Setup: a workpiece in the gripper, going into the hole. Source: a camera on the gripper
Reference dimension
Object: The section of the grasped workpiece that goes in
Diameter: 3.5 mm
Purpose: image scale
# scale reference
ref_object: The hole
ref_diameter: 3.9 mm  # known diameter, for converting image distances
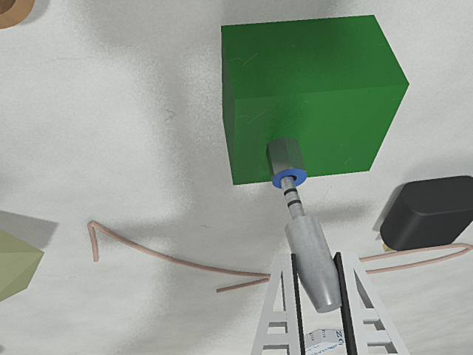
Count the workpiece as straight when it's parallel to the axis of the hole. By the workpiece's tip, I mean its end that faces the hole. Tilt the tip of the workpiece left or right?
Right

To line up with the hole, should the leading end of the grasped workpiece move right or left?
Right

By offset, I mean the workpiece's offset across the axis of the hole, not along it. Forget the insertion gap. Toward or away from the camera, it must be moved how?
Away from the camera
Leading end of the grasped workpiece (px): [286, 178]
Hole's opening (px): [289, 179]
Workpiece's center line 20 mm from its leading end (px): [308, 246]
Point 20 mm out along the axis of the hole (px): [306, 248]

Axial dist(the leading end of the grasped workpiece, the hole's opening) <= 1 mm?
Yes
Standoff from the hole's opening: 0.02 cm
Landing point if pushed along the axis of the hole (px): [285, 178]
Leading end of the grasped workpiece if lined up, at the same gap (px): [289, 179]
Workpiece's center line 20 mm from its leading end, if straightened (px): [302, 248]
